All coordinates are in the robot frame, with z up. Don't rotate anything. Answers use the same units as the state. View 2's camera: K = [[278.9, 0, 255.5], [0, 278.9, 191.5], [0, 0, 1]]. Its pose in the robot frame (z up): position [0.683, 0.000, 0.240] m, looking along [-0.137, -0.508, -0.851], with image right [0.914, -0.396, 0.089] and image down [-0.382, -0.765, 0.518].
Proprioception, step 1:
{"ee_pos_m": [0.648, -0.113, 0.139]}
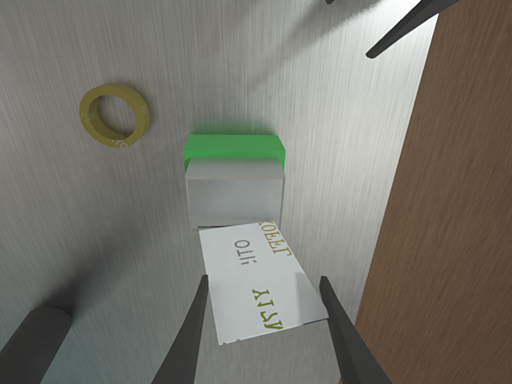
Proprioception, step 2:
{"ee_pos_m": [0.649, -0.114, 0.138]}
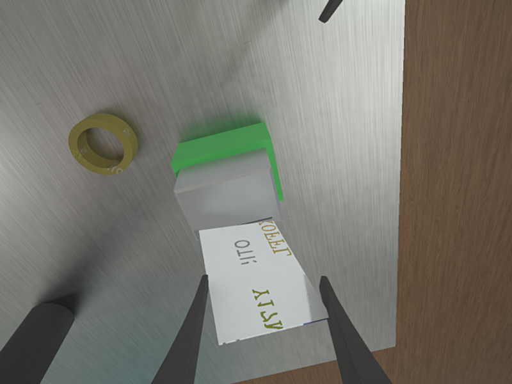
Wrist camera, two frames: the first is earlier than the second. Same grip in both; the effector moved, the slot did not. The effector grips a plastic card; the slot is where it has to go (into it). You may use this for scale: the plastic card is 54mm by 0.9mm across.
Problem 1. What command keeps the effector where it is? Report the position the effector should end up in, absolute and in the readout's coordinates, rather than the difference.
[0.649, -0.114, 0.138]
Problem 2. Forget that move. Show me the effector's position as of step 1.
[0.648, -0.113, 0.139]
